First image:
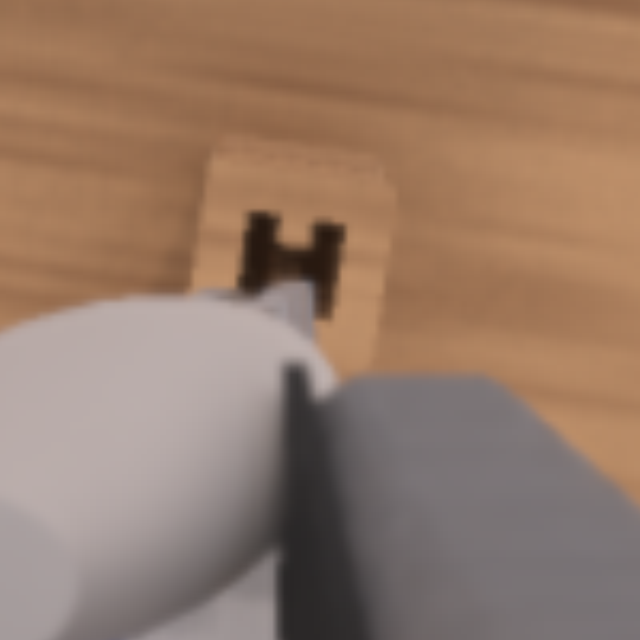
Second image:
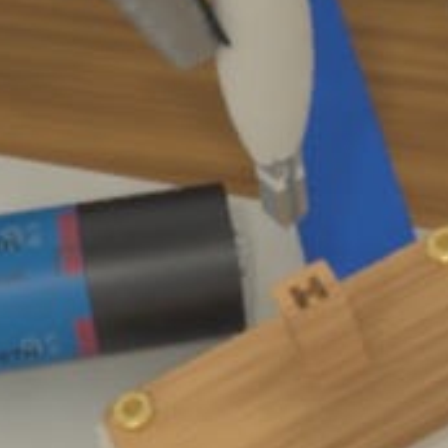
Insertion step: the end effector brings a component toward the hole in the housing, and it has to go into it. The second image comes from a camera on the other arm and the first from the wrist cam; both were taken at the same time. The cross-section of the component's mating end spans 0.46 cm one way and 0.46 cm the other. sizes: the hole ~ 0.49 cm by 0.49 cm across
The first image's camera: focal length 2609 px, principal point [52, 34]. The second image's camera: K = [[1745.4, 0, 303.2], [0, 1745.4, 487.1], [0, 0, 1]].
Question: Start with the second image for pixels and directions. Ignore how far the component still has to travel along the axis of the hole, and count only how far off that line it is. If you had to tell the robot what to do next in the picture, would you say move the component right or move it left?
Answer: I'd say move it left.

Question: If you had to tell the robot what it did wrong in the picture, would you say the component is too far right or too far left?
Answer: I'd say it's too far right.

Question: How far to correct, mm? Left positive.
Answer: 0.6 mm

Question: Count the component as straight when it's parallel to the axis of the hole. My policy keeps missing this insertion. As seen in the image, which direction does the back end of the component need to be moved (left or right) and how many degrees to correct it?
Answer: Left, 9.4 degrees

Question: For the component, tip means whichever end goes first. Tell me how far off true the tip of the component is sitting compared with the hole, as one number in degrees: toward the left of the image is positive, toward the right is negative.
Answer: 9.4°

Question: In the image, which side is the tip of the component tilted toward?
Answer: Left

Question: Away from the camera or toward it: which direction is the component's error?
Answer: Away from the camera.

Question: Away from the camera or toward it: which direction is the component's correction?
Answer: Toward the camera.

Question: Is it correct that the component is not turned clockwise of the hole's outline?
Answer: Yes

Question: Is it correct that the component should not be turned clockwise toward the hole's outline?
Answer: No
